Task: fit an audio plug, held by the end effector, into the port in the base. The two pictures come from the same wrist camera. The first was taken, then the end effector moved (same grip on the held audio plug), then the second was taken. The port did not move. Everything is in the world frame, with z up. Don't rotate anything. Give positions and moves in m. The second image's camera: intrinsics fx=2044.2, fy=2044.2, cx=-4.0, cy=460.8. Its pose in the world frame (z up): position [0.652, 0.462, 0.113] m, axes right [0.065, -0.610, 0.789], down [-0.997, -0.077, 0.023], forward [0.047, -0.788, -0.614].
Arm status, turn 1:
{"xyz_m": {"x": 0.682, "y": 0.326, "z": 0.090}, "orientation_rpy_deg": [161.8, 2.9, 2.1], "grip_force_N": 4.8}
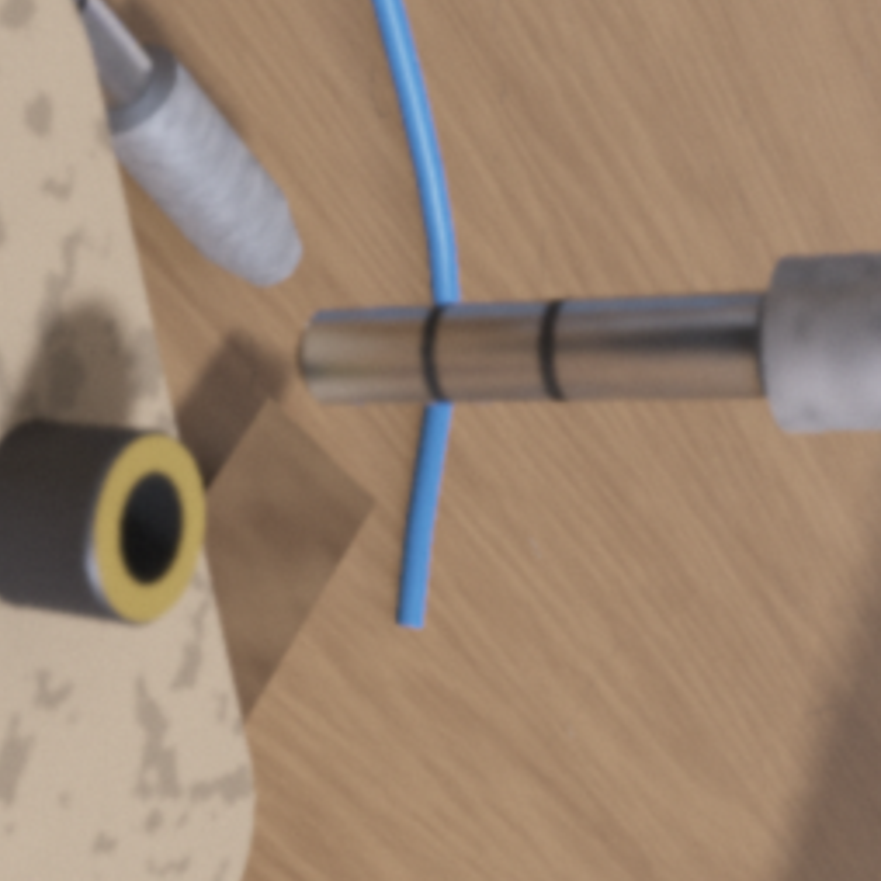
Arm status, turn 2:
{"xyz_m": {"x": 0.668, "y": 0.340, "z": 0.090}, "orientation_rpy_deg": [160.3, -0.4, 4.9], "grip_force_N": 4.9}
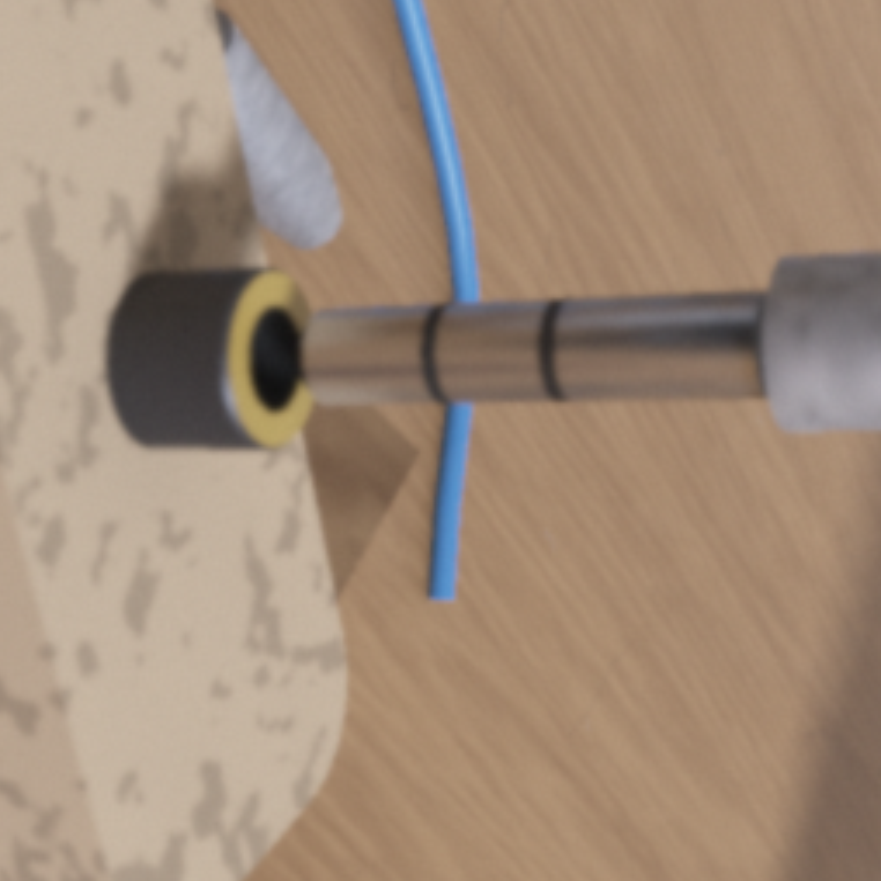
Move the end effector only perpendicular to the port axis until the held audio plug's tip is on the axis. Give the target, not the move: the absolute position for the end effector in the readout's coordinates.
{"x": 0.668, "y": 0.342, "z": 0.090}
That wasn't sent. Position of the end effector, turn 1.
{"x": 0.682, "y": 0.326, "z": 0.090}
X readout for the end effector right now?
0.668 m
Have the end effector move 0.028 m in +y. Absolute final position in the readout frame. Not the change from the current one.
{"x": 0.668, "y": 0.368, "z": 0.090}
